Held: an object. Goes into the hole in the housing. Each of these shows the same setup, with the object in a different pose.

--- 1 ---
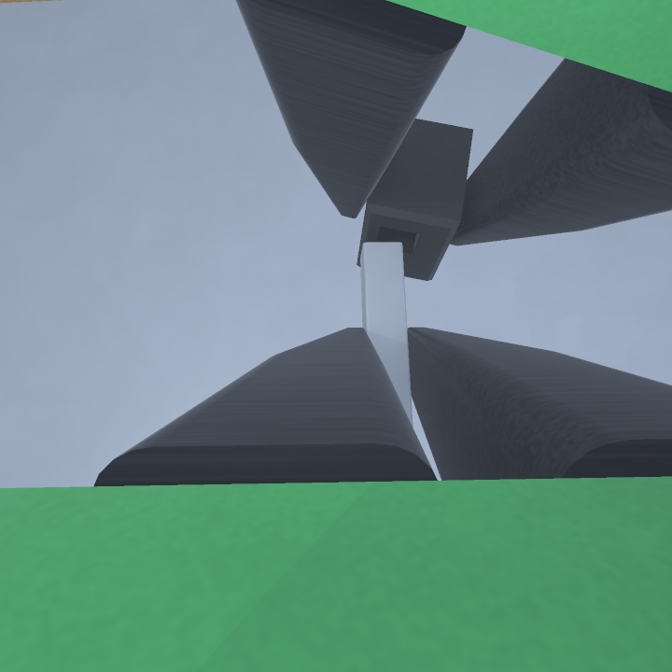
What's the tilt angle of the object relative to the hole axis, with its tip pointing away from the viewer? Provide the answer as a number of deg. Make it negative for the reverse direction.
-4.4
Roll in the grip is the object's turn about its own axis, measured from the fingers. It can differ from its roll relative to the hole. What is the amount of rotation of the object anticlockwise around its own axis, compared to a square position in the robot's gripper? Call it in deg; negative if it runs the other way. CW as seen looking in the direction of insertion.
0.0
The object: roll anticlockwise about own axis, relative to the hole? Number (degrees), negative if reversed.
0.0
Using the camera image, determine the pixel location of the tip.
x=380, y=251
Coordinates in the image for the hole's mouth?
x=396, y=241
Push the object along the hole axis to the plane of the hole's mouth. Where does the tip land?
x=383, y=238
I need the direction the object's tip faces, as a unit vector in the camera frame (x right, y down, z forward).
[-0.02, -0.96, 0.27]

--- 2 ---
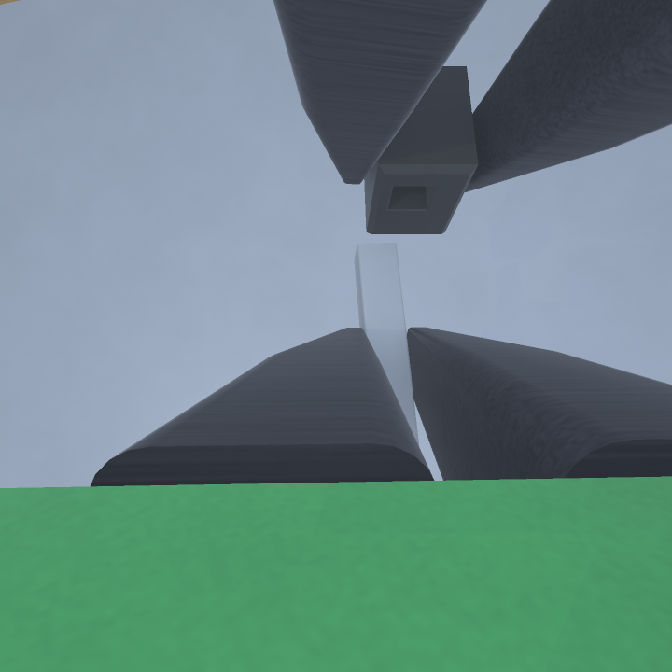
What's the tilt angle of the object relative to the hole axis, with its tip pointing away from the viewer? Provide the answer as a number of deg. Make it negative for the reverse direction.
-0.5
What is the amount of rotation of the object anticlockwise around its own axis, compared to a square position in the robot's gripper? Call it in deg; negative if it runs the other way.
-1.9
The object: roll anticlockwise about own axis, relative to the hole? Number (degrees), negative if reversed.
-1.9
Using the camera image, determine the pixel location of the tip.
x=374, y=252
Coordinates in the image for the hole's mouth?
x=411, y=199
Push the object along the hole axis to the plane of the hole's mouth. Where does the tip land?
x=372, y=215
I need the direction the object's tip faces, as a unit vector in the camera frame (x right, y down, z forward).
[-0.07, -0.96, 0.29]

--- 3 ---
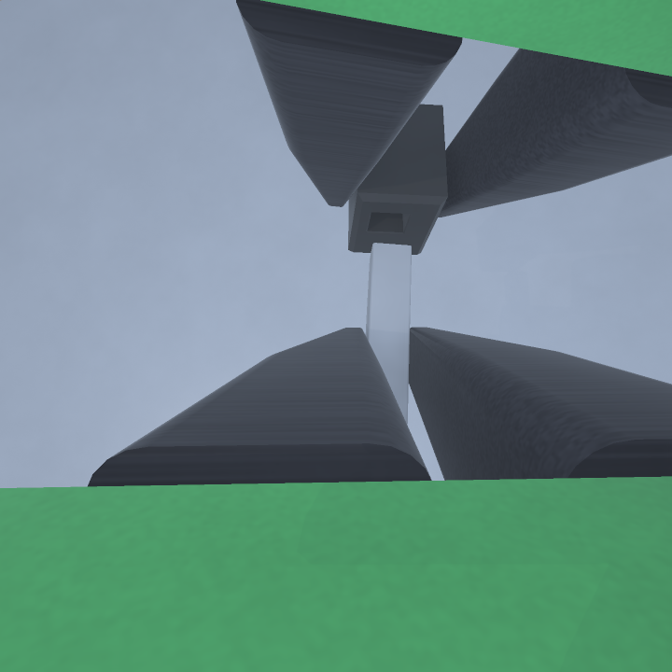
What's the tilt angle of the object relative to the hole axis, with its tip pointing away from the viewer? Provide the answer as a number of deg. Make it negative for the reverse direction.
2.0
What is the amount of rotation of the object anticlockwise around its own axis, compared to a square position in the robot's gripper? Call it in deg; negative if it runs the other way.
-0.1
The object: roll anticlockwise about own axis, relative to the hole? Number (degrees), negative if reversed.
1.3
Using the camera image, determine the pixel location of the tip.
x=390, y=253
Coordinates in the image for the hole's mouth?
x=388, y=223
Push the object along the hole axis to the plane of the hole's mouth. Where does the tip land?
x=389, y=216
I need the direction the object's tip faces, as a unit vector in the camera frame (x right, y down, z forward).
[0.07, -0.95, 0.32]
